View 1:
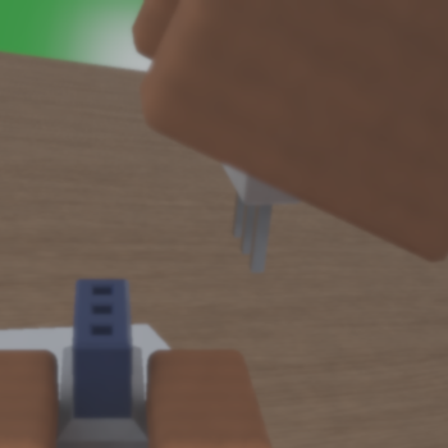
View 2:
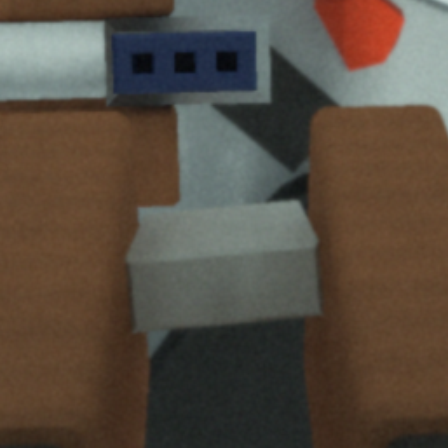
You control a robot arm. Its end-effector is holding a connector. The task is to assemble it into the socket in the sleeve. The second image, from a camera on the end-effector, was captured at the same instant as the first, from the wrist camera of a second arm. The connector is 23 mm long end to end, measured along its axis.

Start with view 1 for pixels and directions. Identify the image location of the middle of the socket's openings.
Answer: (102, 308)
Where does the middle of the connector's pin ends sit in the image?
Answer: (247, 251)
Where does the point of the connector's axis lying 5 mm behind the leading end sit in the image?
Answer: (253, 197)
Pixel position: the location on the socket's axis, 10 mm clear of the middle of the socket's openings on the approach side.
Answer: (102, 199)
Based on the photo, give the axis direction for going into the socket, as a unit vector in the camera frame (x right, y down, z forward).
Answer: [0.00, 0.82, 0.57]
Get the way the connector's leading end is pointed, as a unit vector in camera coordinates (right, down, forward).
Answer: [0.00, 0.82, 0.57]
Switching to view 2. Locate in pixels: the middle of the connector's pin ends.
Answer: (223, 221)
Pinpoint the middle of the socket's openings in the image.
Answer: (184, 62)
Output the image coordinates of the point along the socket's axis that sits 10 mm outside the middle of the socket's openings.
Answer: (180, 66)
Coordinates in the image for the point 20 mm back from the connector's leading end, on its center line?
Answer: (224, 275)
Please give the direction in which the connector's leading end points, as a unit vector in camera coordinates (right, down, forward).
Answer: [-0.02, -0.12, 0.99]
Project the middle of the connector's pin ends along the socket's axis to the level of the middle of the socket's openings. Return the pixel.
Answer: (223, 213)
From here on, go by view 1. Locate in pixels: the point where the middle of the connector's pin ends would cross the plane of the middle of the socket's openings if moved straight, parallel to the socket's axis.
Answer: (242, 292)
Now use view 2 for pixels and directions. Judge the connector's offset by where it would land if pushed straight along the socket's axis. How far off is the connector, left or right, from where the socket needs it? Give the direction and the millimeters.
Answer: 3.2 mm right
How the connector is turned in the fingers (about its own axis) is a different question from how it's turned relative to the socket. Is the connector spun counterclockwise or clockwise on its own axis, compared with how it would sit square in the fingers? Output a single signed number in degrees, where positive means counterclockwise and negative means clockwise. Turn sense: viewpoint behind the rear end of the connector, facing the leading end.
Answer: 4
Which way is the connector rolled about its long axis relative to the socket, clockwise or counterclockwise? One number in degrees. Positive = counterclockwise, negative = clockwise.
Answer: 4
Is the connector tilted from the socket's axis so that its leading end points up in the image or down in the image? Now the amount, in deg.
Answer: 0 degrees
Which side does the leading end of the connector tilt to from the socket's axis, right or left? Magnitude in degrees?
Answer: 0 degrees
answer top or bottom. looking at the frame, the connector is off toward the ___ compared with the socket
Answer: bottom
